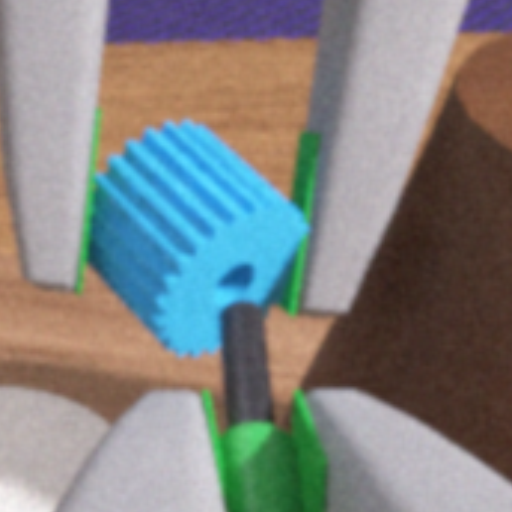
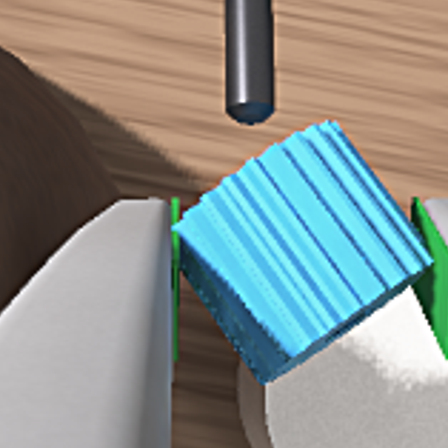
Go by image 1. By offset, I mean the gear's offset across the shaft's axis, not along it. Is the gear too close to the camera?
No.
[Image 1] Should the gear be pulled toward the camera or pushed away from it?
pulled
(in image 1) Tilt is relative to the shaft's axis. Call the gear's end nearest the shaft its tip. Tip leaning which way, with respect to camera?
Away from the camera.
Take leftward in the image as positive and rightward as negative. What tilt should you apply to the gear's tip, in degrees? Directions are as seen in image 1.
33°
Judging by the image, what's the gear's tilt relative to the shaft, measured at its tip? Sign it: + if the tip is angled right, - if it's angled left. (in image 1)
33°
